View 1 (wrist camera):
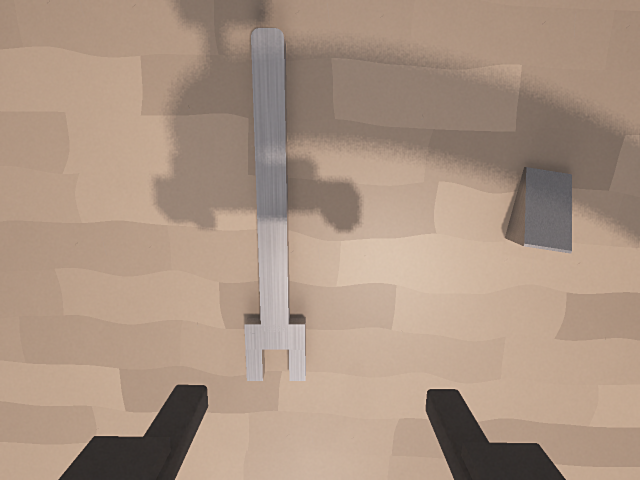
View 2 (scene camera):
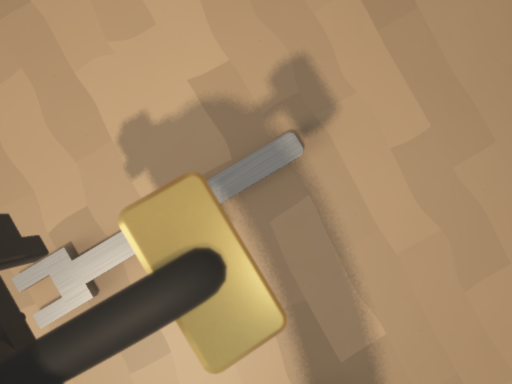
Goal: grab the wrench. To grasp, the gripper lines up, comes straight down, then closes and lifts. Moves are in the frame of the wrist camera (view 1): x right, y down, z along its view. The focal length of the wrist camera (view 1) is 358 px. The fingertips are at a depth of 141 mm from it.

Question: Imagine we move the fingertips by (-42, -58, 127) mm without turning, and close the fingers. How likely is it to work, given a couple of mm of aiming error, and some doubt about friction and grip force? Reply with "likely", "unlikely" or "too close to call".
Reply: too close to call
